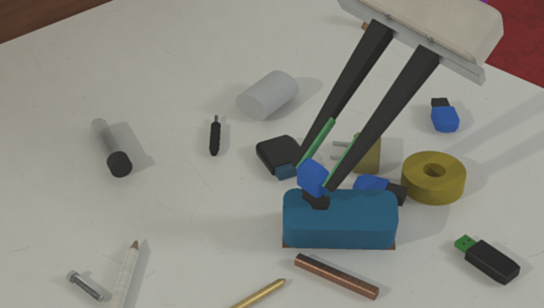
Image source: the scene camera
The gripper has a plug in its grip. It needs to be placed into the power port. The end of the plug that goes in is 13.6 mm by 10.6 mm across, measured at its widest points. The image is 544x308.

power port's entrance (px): [320, 203]
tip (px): [311, 197]
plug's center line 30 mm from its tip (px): [312, 173]
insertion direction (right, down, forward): [0.03, 0.58, 0.81]
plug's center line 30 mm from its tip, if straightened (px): [312, 173]
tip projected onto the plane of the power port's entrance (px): [311, 198]

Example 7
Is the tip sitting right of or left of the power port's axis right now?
left

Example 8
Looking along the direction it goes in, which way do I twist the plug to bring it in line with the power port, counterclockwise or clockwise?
Twist it 38° counterclockwise.

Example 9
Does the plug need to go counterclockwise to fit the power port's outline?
Yes

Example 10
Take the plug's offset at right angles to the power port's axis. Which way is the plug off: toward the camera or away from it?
Away from the camera, 3.8 mm.

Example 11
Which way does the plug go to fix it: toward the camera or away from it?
Toward the camera, 3.8 mm.
